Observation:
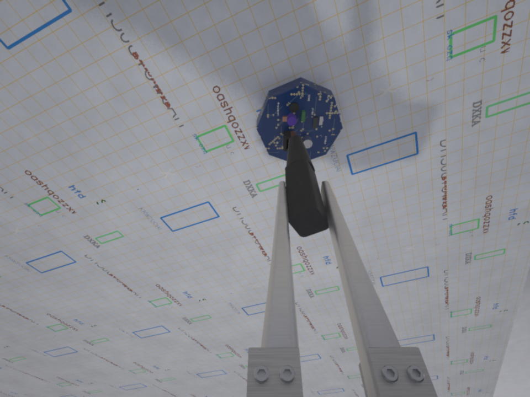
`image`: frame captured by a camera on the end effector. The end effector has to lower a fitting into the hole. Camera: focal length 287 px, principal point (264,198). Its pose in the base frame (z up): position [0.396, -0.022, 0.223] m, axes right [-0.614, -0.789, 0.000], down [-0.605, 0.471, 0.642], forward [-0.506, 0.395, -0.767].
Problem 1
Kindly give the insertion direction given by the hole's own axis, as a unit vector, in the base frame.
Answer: [0.00, 0.00, -1.00]
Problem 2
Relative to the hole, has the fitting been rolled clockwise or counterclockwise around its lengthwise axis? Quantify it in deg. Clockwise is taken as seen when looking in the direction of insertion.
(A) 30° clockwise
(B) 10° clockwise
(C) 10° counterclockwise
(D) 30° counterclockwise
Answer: D
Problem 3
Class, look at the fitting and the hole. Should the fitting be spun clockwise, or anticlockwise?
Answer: clockwise
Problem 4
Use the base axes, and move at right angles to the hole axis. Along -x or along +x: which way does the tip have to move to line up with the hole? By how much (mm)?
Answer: 4.2 mm -x
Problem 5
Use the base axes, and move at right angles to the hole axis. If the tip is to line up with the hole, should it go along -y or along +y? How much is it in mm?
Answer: 8.4 mm +y
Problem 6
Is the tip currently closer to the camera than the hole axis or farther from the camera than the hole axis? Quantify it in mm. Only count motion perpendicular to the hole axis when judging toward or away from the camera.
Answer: 7.5 mm closer
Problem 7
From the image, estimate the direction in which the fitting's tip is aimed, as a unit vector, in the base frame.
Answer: [0.07, -0.04, -1.00]
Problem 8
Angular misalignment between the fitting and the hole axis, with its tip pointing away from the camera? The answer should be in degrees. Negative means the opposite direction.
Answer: -5
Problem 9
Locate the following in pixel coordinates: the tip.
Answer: (294,134)
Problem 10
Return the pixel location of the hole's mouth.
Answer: (288,144)
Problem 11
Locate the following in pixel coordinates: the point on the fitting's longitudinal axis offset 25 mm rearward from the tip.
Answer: (297,154)
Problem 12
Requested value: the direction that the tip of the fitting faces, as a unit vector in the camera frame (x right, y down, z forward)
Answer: [-0.01, -0.70, 0.71]
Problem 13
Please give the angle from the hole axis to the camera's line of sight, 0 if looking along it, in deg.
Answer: 30
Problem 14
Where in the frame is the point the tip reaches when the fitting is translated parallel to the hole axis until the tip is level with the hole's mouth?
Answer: (294,134)
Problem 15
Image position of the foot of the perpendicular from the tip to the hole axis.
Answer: (288,144)
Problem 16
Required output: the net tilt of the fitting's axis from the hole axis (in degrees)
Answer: 5
